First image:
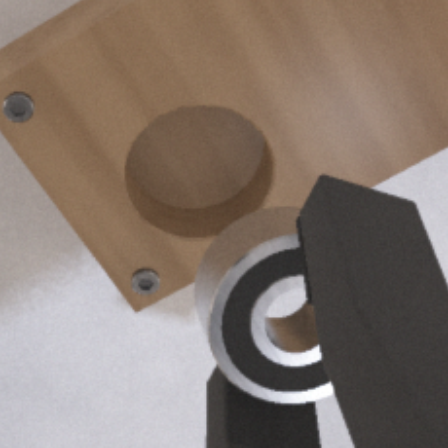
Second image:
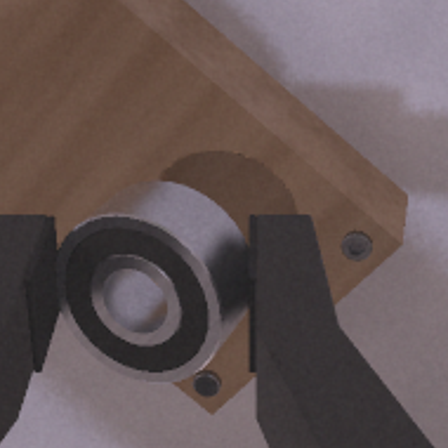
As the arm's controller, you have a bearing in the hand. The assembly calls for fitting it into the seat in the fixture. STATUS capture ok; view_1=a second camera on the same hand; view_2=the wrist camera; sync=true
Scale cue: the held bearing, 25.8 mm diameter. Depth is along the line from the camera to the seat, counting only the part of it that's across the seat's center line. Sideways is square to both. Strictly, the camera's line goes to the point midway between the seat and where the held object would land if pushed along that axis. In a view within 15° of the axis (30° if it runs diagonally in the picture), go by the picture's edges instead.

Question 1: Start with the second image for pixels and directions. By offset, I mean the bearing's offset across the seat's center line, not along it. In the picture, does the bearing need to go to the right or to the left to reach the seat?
It needs to go to the right.
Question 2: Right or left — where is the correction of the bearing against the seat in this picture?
Right
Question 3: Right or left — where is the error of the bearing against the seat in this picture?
Left
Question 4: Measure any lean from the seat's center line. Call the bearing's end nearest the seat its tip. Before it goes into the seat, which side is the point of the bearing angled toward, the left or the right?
It's angled toward the right.
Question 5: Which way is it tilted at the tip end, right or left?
right
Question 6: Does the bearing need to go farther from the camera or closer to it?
Farther from the camera, by 9 mm.
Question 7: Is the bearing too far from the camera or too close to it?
Too close to the camera, by 9 mm.
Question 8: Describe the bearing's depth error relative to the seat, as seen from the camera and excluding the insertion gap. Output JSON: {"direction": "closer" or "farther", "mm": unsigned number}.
{"direction": "closer", "mm": 9}
